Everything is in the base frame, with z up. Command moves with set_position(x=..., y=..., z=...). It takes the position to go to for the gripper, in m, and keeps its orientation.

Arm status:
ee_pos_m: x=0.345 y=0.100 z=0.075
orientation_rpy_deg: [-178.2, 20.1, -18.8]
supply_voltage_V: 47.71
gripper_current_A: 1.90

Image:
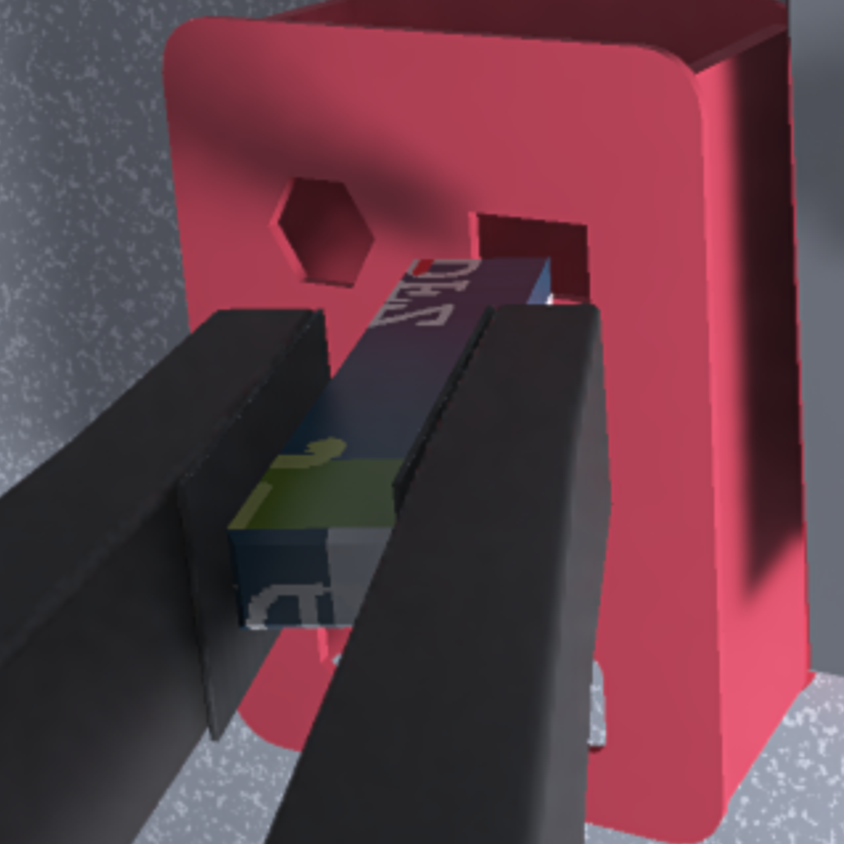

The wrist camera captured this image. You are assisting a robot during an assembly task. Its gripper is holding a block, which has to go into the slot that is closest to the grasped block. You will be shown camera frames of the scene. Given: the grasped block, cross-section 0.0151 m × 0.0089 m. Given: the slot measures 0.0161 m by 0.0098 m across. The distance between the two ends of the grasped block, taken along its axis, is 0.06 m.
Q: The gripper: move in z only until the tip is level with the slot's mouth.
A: set_position(x=0.345, y=0.100, z=0.065)

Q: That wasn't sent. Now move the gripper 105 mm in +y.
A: set_position(x=0.345, y=0.205, z=0.075)
